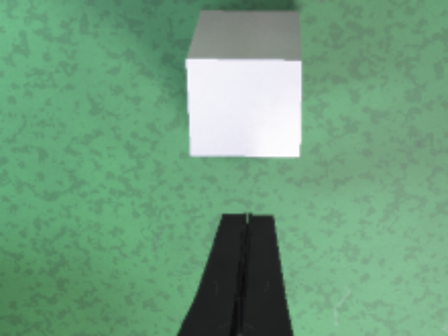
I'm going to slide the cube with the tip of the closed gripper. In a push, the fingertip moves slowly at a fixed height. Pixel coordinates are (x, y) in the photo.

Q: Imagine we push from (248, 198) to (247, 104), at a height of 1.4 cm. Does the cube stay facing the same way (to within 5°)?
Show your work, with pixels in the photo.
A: In the photo, it goes mostly up.
The center of mass is at (247, 80).
The push's line passes through the center of mass.
Pushing up, through the center of mass, slides it with almost no turn.
Answer: Yes
